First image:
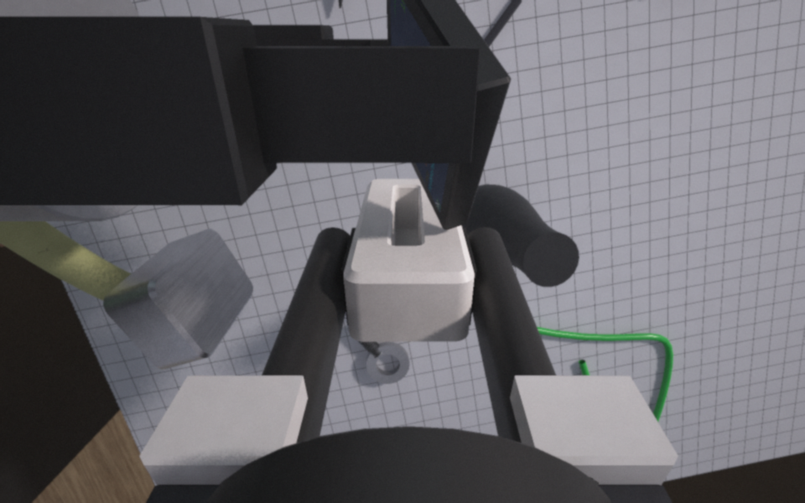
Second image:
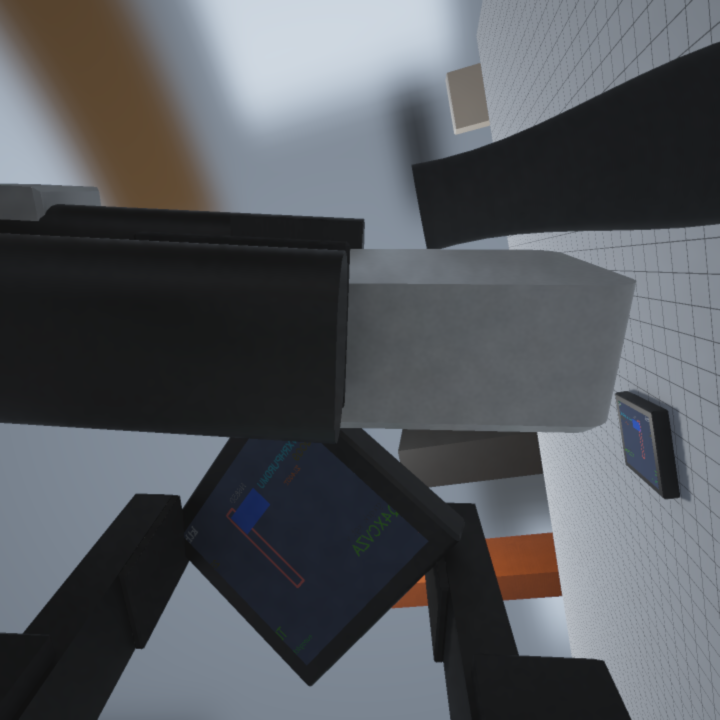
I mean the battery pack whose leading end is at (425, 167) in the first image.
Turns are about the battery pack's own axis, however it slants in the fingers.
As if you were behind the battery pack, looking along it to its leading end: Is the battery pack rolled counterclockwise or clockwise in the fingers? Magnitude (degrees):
22° counterclockwise

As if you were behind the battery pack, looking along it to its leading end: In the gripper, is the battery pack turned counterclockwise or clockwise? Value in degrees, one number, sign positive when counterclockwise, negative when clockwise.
22

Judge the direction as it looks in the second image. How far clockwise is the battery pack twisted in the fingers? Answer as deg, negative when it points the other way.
22

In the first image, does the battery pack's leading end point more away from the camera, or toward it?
Away

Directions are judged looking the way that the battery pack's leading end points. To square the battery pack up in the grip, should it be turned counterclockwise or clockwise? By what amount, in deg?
22° clockwise
